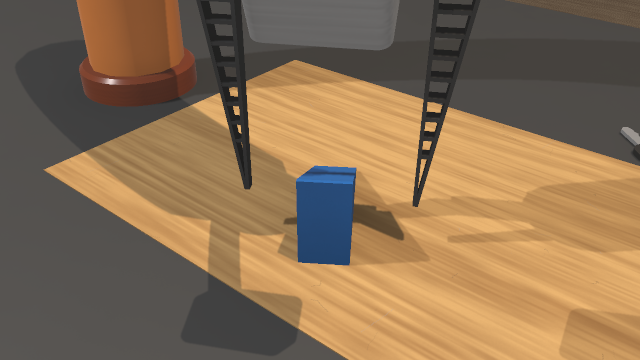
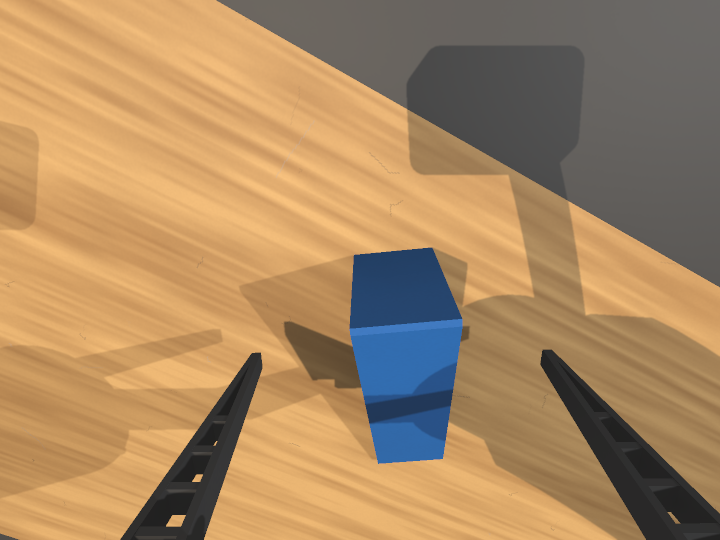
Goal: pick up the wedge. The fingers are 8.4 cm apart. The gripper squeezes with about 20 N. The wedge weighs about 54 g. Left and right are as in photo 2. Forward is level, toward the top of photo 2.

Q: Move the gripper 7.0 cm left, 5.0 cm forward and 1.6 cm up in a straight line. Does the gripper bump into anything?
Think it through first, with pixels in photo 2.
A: Path of the gripper's tip: (400, 358) to (104, 209)
Height above the table: 2.5 cm to 4.1 cm
After 3.9 cm, a finger hits the wedge at (459, 339).
Answer: Yes
